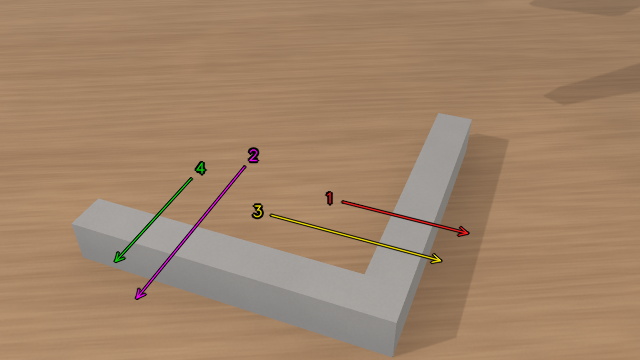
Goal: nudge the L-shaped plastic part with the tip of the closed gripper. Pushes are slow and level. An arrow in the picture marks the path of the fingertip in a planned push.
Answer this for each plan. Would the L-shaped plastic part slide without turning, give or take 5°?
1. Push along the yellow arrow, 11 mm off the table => Yes
